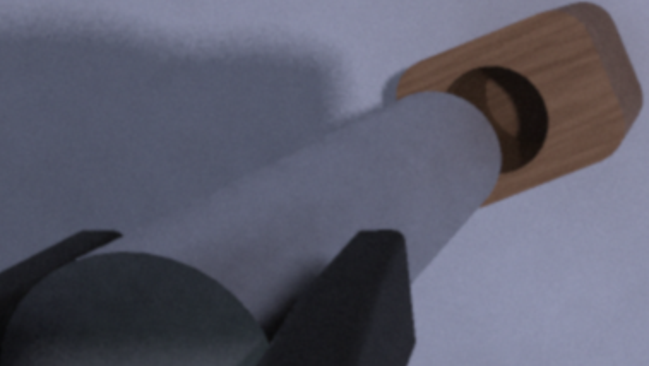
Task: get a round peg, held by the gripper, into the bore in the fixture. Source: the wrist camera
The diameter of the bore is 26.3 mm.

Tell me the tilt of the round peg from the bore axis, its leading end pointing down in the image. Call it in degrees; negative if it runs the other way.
0

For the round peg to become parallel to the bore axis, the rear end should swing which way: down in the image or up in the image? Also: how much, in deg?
0°

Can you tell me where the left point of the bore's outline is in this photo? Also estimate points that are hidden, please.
[439, 120]

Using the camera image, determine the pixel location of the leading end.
[434, 156]

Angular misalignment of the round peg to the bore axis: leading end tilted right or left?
Left

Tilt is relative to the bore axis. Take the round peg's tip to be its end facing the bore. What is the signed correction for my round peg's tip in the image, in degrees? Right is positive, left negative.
2°

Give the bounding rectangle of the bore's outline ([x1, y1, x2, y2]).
[439, 65, 548, 174]

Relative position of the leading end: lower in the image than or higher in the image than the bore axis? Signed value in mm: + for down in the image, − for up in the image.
-1.0

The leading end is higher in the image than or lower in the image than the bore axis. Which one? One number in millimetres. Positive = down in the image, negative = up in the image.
-1.0

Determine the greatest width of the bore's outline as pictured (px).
112 px

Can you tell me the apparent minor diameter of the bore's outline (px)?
106 px

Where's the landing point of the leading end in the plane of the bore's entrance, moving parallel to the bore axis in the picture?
[495, 116]

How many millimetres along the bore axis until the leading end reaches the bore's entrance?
53.5 mm

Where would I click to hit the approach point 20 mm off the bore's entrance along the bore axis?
[474, 133]

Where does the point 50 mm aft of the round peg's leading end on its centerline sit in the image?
[351, 220]
